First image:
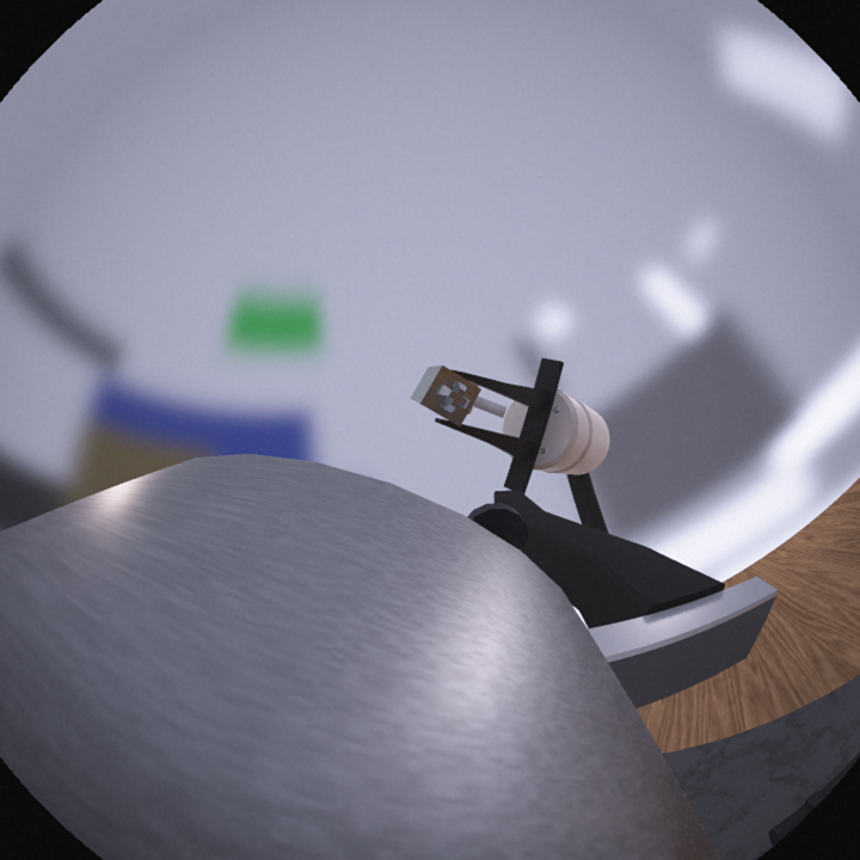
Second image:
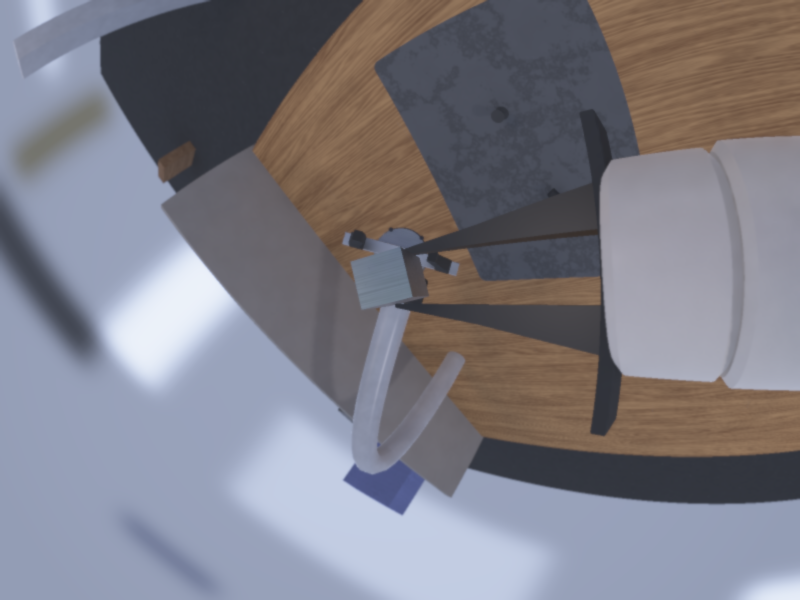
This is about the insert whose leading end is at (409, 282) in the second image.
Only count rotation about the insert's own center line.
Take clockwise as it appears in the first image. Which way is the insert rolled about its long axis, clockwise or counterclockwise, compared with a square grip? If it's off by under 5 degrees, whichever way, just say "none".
Clockwise
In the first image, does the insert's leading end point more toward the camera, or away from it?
Toward
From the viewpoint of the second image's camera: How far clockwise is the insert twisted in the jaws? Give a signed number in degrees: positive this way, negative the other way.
-14
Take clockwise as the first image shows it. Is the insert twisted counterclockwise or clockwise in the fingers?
Clockwise
